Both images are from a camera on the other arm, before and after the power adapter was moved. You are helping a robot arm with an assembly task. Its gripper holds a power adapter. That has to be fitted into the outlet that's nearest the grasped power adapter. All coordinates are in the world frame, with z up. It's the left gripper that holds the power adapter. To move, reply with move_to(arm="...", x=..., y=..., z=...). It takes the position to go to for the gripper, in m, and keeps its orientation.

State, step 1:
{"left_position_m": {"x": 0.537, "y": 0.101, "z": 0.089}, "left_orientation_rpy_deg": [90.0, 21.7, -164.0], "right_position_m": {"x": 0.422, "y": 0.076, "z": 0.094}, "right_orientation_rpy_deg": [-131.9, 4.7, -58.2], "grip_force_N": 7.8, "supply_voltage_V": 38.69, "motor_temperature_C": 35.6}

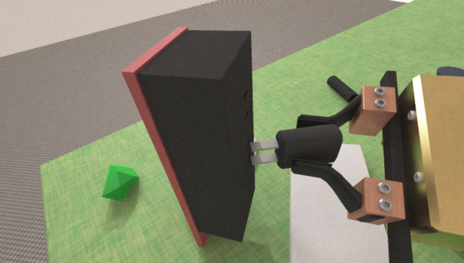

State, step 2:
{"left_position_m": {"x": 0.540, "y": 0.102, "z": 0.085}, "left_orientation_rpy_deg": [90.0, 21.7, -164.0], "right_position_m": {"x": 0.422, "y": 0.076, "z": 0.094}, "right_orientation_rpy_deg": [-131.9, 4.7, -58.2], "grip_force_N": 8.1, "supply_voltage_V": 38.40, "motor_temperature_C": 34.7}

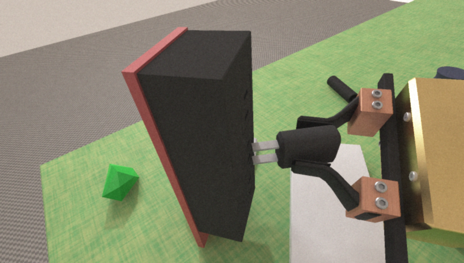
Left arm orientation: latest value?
[90.0, 21.7, -164.0]
